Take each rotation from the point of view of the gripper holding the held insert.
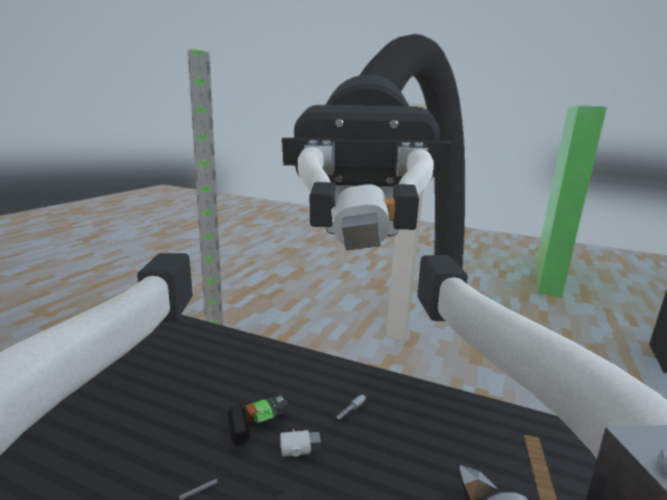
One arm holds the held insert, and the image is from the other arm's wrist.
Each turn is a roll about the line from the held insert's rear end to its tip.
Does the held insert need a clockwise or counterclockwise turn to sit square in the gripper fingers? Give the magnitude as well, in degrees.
Counterclockwise, 10 degrees

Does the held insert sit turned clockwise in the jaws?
Yes
